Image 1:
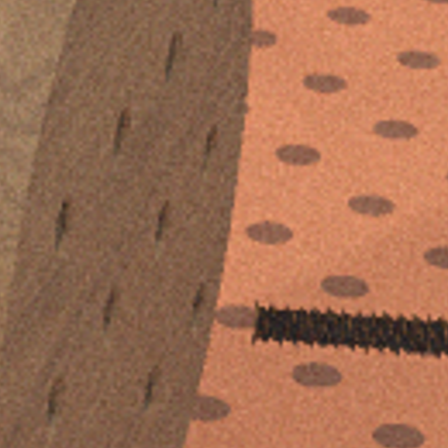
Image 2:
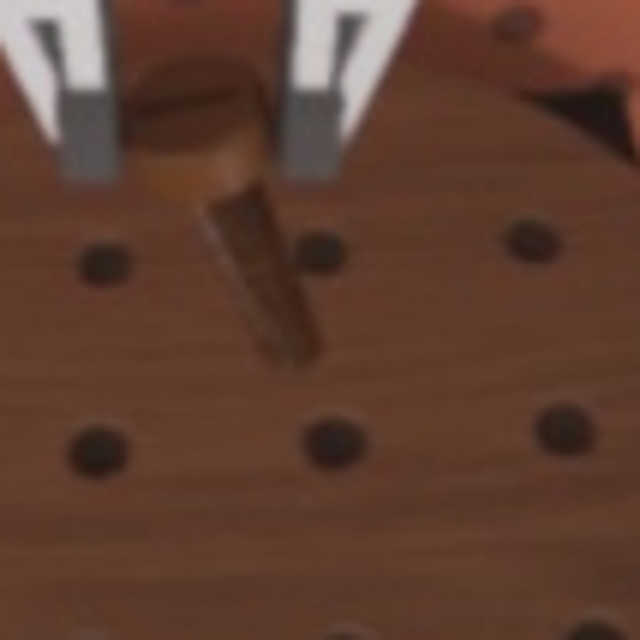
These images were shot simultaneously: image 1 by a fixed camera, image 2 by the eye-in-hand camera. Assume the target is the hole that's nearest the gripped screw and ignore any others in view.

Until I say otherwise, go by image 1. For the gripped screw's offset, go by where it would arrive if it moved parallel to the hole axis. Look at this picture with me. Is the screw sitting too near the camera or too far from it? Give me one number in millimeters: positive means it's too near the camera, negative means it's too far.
-4.6 mm
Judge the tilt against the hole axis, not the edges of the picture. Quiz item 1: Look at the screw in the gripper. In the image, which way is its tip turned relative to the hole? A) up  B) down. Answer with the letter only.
B
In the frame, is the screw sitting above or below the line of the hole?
Above
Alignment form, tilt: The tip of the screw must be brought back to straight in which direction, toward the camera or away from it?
The tip must be brought back 10° away from the camera.
